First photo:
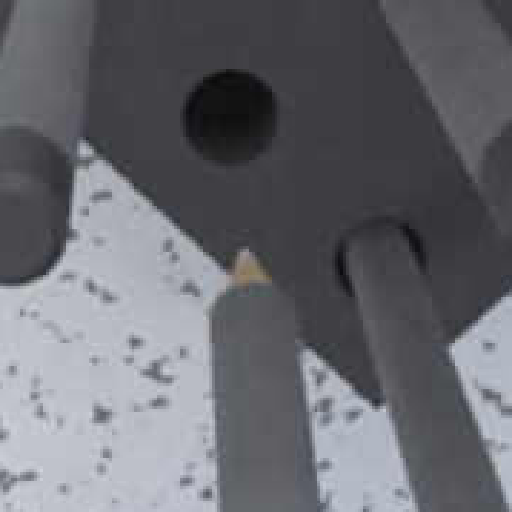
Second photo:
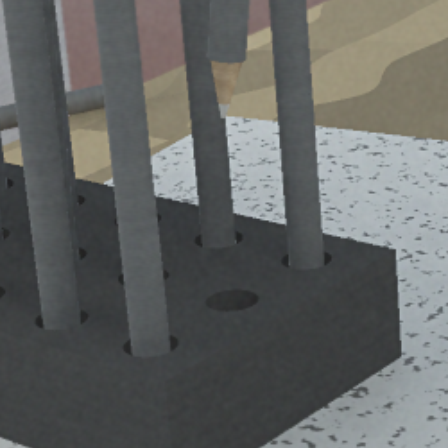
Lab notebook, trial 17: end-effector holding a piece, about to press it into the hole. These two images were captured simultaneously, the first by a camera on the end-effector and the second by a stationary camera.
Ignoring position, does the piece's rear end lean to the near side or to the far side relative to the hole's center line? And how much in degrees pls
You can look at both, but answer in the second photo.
0°
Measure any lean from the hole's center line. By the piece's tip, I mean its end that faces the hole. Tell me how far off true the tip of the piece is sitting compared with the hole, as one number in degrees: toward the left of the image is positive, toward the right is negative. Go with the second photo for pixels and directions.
8°
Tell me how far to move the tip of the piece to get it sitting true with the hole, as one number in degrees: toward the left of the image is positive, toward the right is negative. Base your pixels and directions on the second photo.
-8°
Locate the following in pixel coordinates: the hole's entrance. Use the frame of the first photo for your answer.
[230, 118]
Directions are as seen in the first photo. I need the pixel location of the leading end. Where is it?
[245, 252]
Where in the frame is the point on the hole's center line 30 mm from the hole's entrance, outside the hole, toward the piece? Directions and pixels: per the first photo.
[242, 200]
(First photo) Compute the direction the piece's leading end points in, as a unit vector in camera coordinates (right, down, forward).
[-0.01, -0.62, 0.79]
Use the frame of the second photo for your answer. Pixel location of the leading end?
[223, 117]
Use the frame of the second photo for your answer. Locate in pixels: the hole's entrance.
[232, 300]
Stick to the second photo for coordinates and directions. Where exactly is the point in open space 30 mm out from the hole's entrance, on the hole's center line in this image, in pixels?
[220, 169]
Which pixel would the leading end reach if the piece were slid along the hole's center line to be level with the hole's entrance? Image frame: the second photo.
[239, 300]
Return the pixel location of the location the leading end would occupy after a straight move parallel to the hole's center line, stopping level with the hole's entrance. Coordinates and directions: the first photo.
[228, 131]
